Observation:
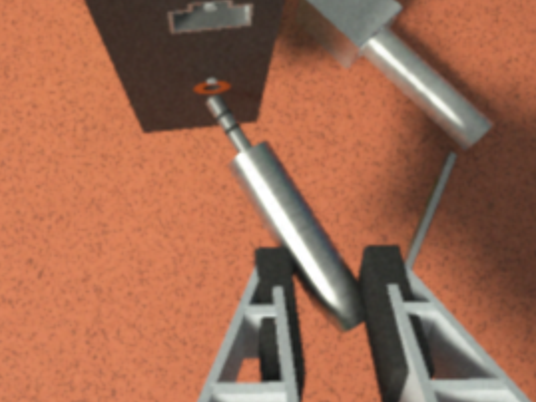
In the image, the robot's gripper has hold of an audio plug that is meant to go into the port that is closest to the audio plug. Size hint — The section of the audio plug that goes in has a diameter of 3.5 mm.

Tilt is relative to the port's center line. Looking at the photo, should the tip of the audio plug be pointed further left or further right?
It should be pointed further right.

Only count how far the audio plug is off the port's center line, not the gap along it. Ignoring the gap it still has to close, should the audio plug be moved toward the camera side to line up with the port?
No

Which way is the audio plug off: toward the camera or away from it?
Toward the camera, 2.3 mm.
